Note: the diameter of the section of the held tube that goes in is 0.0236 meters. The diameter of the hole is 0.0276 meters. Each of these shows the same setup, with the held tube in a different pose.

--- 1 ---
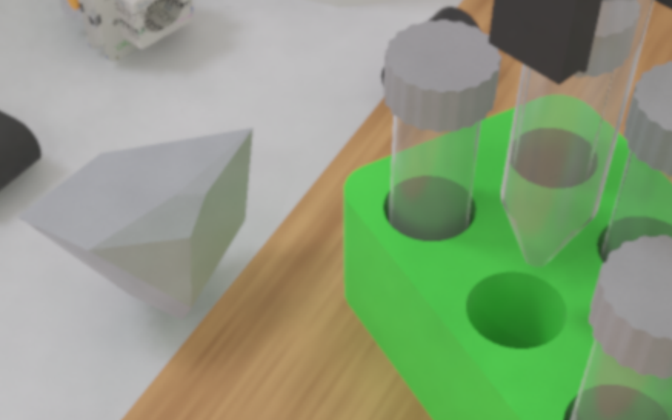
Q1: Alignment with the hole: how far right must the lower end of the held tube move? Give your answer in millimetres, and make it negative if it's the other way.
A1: -2.6
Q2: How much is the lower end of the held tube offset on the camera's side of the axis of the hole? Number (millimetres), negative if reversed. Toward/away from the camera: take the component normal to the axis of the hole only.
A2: -1.6
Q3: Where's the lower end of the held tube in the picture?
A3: (536, 258)
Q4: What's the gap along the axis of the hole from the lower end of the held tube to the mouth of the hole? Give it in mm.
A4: 19.2 mm

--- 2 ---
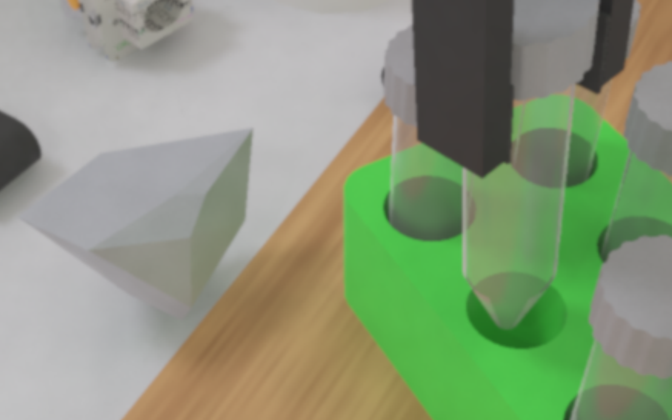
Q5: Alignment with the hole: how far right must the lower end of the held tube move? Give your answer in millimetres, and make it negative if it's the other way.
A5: 2.0
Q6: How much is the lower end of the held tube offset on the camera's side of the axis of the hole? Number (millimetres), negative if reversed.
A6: 5.4
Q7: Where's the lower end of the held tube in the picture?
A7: (506, 320)
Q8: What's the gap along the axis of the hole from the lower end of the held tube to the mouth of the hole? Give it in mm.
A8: 0.9 mm

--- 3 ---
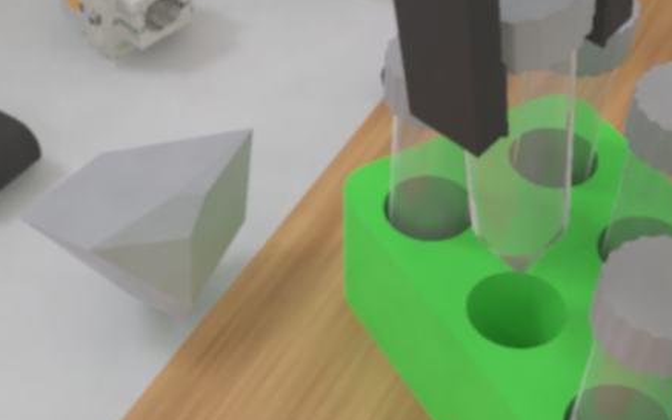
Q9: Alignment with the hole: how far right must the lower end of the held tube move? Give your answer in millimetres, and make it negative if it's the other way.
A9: 1.1
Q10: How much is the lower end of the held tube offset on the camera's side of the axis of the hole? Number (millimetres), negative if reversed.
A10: -1.8
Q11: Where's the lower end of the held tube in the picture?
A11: (520, 263)
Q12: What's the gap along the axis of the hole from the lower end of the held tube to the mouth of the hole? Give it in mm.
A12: 16.3 mm

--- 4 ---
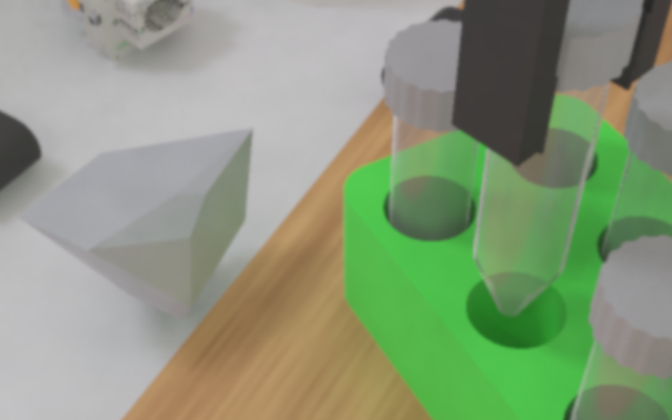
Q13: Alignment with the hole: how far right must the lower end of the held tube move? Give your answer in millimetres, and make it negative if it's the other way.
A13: 1.9
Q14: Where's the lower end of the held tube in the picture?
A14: (509, 307)
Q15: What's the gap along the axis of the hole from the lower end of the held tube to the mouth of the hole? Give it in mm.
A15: 0.5 mm

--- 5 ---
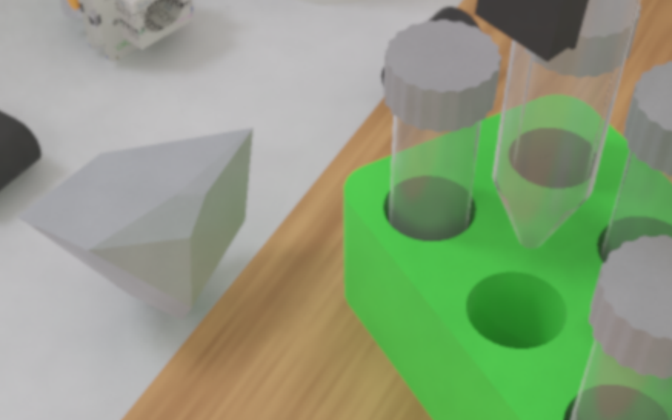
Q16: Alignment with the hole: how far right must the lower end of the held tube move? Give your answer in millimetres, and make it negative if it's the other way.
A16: -0.2
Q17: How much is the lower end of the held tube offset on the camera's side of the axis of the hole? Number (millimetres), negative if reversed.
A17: 0.0
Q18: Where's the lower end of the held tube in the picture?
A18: (530, 240)
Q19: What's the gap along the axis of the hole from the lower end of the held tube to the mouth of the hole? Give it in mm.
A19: 27.3 mm

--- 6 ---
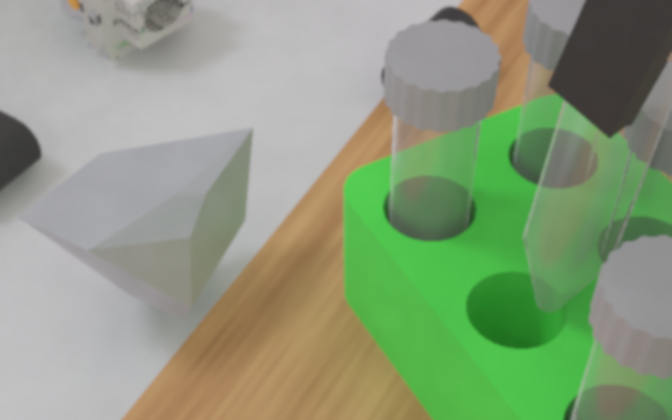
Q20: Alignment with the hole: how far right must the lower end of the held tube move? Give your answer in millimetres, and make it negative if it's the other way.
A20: -8.0
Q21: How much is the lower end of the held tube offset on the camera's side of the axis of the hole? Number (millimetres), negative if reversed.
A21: -3.0
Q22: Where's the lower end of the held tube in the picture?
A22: (547, 305)
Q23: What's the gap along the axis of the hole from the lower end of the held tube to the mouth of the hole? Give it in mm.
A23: 0.7 mm

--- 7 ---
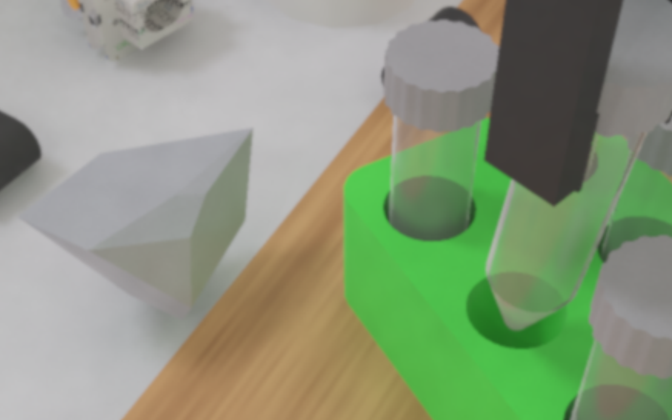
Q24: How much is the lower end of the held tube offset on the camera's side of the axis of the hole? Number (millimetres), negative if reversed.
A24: 7.3
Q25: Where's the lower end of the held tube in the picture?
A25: (515, 320)
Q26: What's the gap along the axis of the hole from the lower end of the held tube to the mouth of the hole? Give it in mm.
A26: 3.8 mm

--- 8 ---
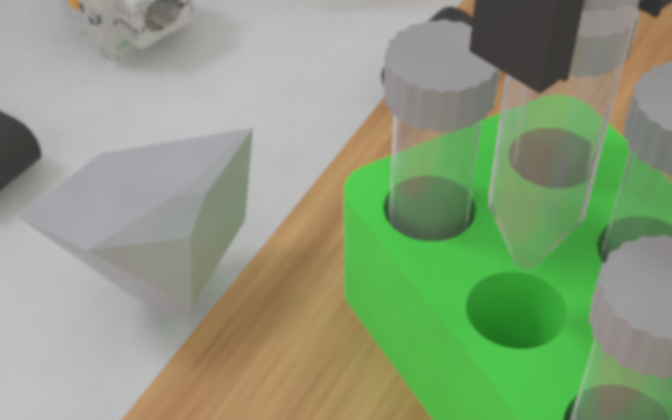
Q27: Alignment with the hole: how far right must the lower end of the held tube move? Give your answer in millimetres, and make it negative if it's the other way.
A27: 0.0
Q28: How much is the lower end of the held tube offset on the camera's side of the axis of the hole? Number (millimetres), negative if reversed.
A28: 0.0
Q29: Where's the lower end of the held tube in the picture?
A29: (525, 261)
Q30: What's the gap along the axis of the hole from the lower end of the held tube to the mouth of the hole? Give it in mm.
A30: 19.2 mm
